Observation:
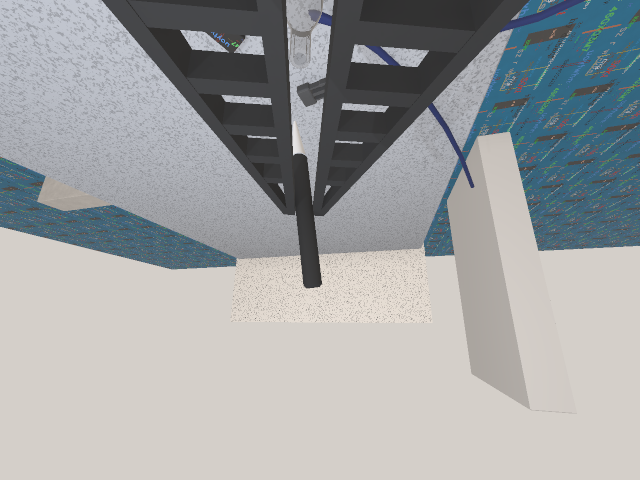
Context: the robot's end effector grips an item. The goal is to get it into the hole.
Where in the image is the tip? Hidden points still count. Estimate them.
[294, 122]
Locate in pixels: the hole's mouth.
[299, 59]
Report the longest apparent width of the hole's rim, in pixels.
14
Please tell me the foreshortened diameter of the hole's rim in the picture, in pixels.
12
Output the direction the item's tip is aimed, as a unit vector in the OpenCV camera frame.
[-0.12, -0.97, 0.21]
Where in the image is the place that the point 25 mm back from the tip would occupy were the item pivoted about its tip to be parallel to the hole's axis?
[292, 170]
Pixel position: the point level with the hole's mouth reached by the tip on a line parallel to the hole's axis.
[298, 45]
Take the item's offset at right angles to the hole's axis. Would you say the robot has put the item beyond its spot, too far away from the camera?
No
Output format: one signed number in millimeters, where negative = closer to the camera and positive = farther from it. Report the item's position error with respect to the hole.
-7
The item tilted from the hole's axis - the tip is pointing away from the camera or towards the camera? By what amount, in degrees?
3° towards
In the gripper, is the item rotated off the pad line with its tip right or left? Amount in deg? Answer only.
7° left
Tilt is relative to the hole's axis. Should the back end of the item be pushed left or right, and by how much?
Left, 8°
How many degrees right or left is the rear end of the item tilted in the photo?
8° right.
